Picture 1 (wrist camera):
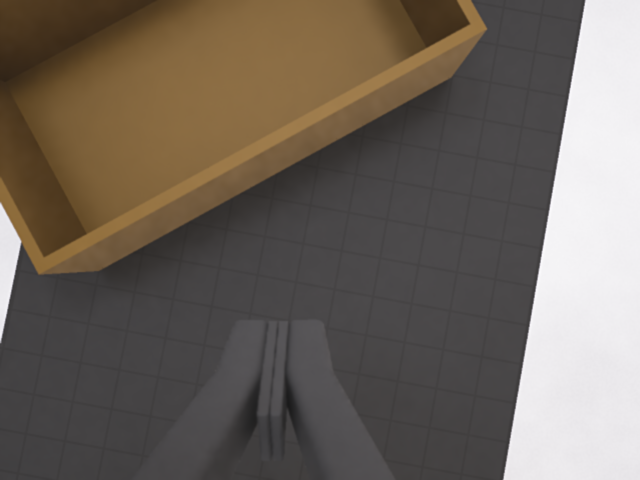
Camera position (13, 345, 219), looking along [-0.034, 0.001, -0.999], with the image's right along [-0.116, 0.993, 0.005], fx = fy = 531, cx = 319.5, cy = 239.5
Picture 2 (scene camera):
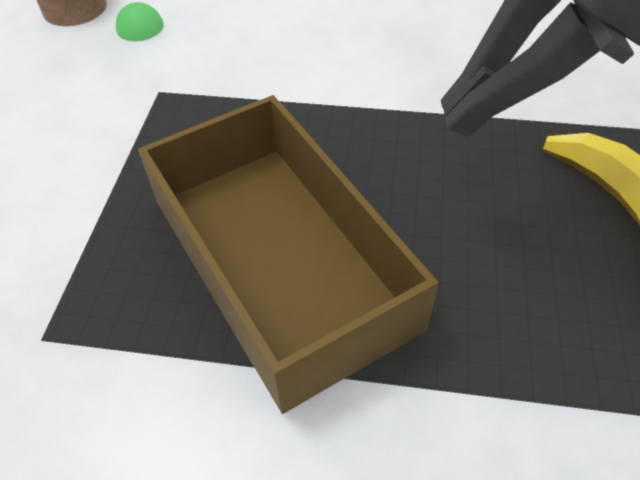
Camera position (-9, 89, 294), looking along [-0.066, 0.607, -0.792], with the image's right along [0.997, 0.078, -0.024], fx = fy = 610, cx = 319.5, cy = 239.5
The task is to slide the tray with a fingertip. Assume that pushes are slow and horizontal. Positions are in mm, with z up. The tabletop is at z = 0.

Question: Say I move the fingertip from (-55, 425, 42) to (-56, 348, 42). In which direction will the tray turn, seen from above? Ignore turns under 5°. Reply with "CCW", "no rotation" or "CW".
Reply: CCW
